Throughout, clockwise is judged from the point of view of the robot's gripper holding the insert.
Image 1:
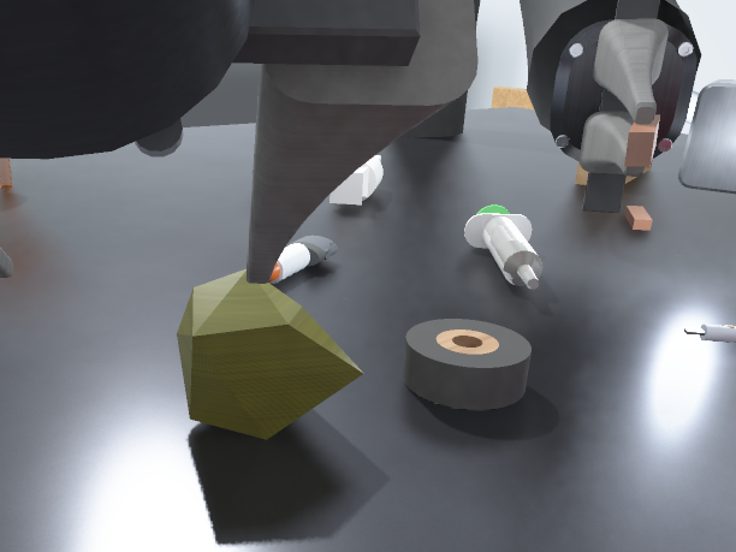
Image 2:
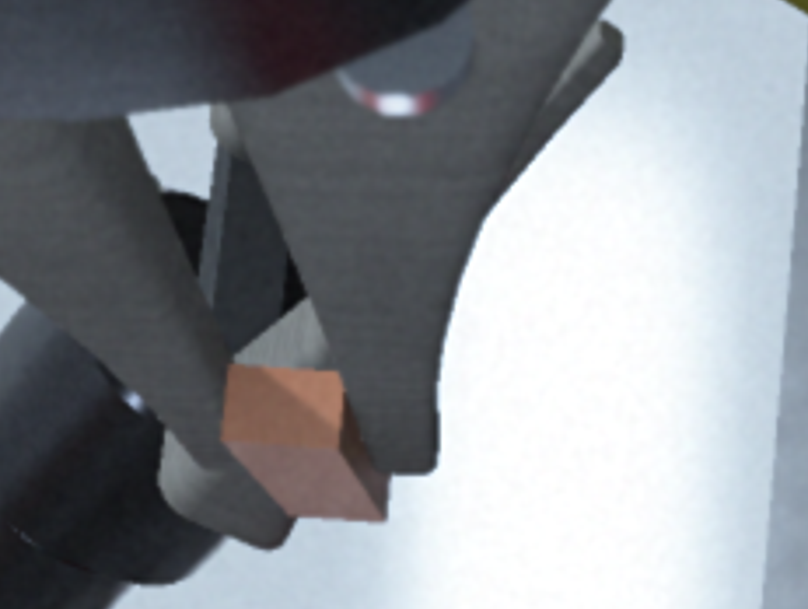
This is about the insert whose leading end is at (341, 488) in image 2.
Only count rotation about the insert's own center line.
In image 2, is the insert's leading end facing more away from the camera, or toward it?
Away
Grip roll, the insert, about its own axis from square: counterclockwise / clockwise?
Clockwise
